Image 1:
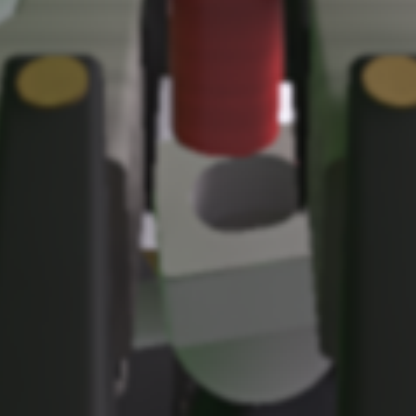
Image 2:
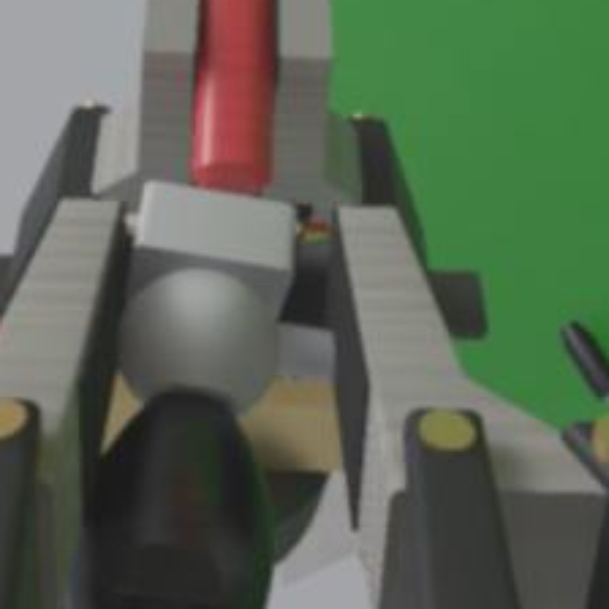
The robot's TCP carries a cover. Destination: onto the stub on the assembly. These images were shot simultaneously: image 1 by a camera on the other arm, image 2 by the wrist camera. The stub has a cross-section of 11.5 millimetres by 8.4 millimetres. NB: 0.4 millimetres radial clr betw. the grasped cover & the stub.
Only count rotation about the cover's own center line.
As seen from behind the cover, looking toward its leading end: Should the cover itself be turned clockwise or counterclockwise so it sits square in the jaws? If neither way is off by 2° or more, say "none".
counterclockwise
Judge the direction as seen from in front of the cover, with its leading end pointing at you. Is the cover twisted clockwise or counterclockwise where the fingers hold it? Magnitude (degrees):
counterclockwise, 8°
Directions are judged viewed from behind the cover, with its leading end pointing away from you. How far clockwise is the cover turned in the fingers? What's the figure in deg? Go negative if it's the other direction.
8
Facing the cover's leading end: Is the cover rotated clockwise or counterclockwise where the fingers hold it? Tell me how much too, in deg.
counterclockwise, 8°
